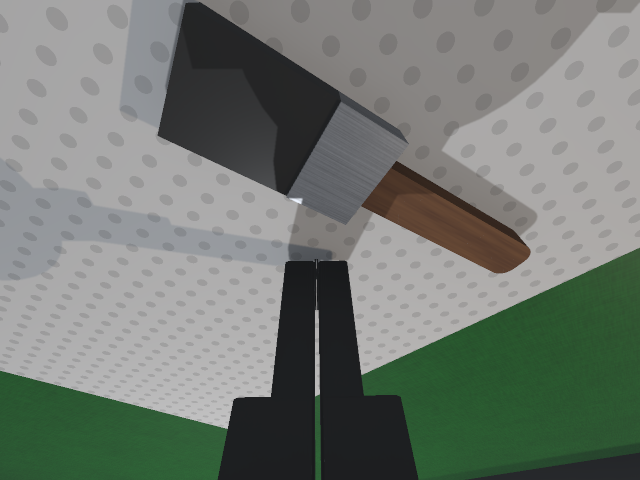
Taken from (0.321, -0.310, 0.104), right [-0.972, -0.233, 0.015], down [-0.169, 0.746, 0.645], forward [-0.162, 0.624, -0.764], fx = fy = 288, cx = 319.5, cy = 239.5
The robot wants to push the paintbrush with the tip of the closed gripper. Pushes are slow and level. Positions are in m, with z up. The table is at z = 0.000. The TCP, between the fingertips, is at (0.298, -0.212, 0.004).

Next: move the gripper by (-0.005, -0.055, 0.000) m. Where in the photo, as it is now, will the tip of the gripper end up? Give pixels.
(362, 166)

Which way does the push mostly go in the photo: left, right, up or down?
up

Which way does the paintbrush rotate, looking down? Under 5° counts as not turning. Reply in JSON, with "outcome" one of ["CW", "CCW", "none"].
{"outcome": "none"}
